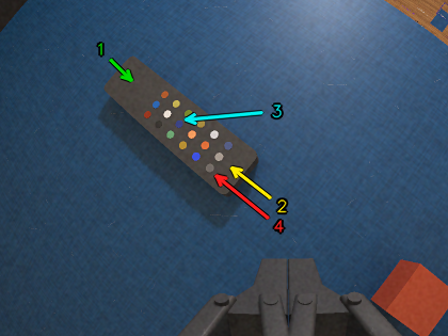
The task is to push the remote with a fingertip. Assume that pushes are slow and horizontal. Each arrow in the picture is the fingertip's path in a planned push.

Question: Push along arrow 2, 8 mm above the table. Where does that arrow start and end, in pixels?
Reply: From (269, 197) to (232, 168)

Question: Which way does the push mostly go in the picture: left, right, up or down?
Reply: left

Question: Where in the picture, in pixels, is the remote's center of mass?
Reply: (173, 120)

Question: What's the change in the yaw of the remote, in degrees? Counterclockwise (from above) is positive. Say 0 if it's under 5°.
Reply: 0
